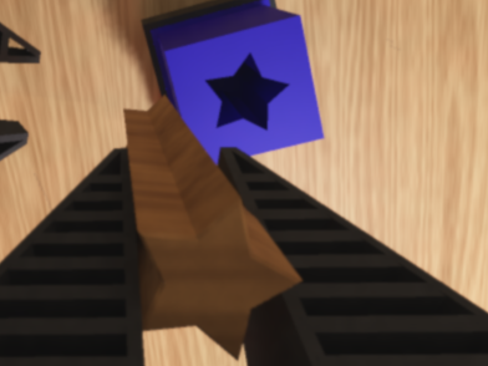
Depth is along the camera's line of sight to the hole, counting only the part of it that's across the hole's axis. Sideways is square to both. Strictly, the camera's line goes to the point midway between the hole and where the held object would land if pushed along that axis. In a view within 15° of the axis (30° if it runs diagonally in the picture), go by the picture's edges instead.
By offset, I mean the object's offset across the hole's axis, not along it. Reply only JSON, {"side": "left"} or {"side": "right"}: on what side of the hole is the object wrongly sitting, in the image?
{"side": "left"}
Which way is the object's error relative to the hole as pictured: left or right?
Left
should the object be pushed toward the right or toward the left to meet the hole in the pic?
toward the right
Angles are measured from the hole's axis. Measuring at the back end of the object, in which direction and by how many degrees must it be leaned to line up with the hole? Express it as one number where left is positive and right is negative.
+5°
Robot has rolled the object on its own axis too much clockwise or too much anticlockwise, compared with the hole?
clockwise
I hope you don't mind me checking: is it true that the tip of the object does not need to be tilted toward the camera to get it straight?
No
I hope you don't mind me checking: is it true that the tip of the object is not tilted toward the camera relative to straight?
Yes
